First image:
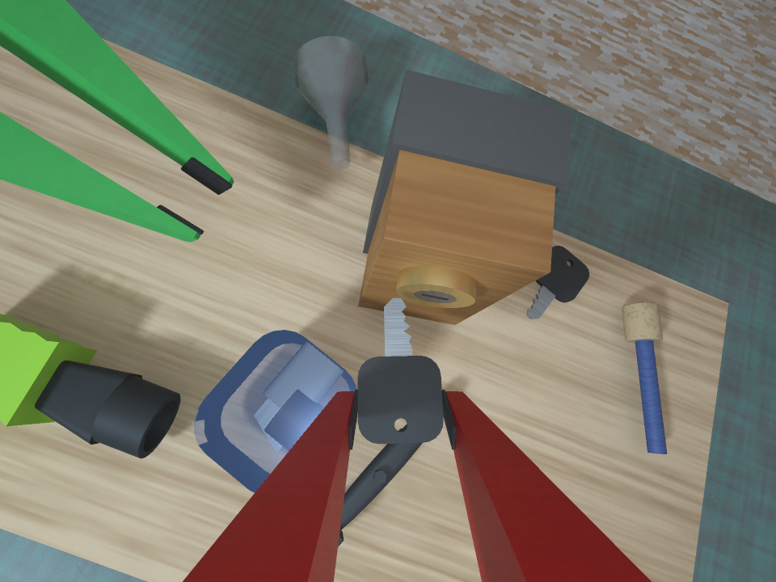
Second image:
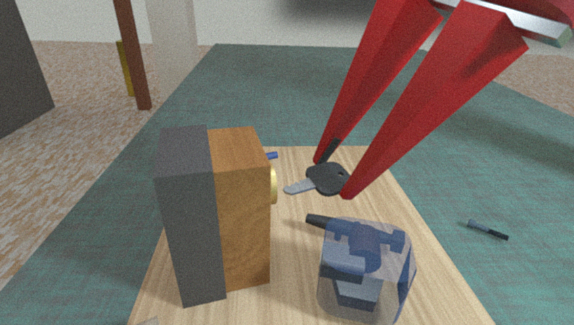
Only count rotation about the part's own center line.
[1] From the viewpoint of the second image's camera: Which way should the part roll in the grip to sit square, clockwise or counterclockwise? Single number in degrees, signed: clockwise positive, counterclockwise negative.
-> 0
